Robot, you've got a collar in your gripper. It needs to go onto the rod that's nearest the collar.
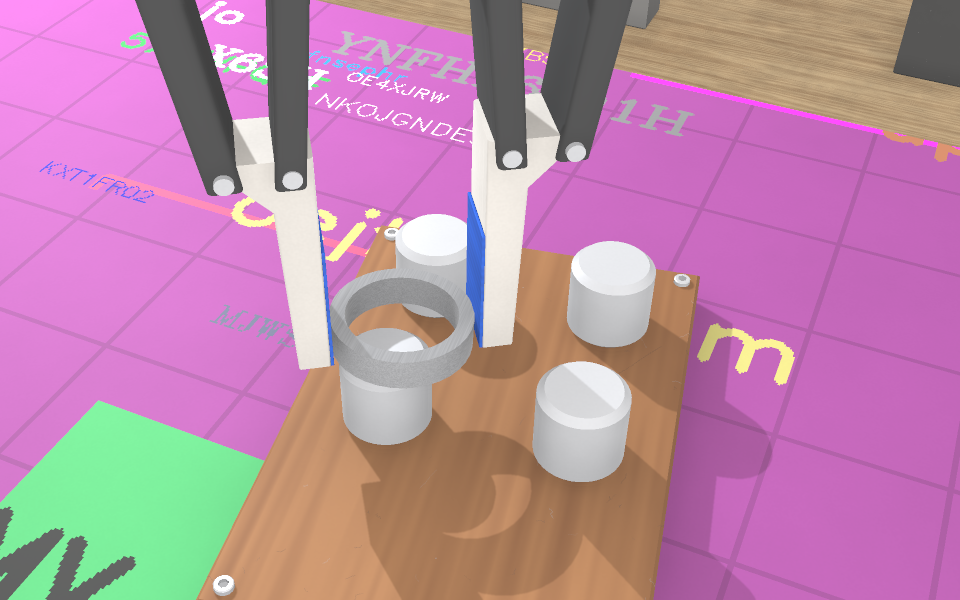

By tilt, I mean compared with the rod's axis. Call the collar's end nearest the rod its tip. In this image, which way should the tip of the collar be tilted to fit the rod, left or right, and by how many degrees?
Right, 2 degrees
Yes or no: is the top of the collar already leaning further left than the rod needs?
no
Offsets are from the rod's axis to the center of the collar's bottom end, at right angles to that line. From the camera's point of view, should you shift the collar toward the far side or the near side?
The near side
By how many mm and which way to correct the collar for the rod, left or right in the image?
5 mm left
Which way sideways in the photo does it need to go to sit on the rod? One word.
left
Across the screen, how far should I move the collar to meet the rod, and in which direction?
5 mm to the left
